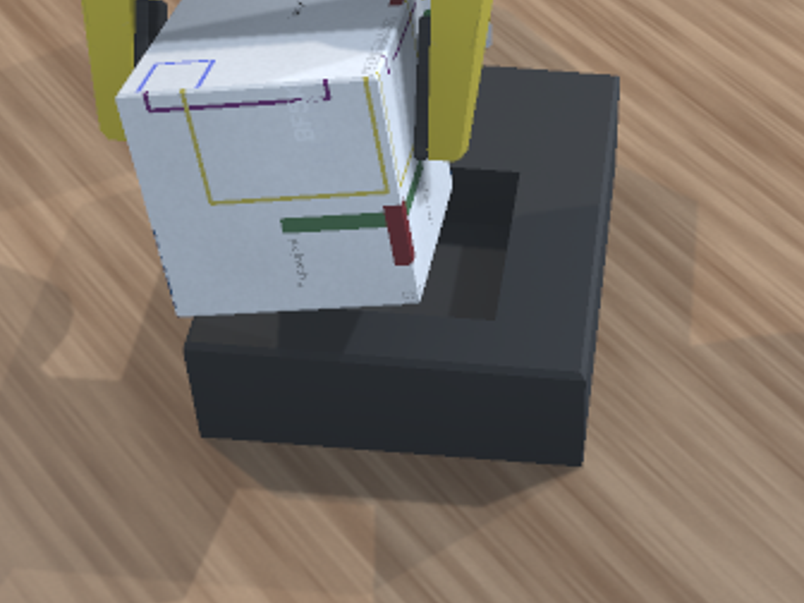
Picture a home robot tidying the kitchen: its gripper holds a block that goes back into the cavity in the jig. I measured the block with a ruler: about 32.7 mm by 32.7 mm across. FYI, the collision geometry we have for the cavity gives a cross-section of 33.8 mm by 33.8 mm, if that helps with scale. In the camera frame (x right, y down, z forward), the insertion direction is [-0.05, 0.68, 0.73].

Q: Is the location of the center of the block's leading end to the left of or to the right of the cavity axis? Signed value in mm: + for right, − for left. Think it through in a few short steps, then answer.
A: Bottom at (322, 250), cavity at (398, 234)
Gap along the axis ≈ 15.3 mm
Pushed straight in, it lands at (330, 327)
Its miss has a component of 75.7 px left
Scale that way ≈ 6.75 px/mm
Offset = 75.7 / 6.75 = 11.2 mm
=> -11.2
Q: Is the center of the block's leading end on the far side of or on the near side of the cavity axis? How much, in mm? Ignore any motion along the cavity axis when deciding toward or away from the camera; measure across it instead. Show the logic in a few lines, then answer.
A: Bottom at (322, 250), cavity at (398, 234)
Gap along the axis ≈ 15.3 mm
Pushed straight in, it lands at (330, 327)
Its miss has a component of 86.8 px to the near side
Scale that way ≈ 4.61 px/mm
Offset = 86.8 / 4.61 = 18.8 mm
=> near side, 18.8 mm
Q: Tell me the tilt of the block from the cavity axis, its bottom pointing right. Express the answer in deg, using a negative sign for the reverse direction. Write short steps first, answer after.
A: Bottom at (322, 250)
30 mm back along its center line: (277, 49)
If it were straight, that would be at (302, 75)
The difference has a component of 24.0 px left
At about 7.92 px/mm, that's 24.0 / 7.92 = 3.0 mm
Its back end leans asin(3.0 / 30) = 6° that way, so its bottom points right
=> +6
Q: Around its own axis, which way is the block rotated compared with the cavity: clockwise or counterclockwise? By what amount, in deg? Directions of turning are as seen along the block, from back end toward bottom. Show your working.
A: Across its bottom, its midline runs from (210, 256) to (434, 243)
Matched to the cavity, that would run from (211, 255) to (434, 244)
So it's rolled about 1° counterclockwise
=> counterclockwise, 1 degree
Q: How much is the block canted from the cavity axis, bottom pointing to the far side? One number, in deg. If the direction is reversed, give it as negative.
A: -14
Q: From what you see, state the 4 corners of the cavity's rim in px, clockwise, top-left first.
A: (309, 156), (520, 172), (495, 320), (266, 302)
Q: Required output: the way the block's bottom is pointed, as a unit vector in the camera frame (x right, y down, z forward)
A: [0.10, 0.82, 0.56]
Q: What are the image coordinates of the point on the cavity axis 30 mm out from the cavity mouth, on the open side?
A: (387, 76)
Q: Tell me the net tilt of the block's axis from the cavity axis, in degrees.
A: 15 degrees
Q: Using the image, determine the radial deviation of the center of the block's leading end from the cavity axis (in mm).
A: 21.9 mm
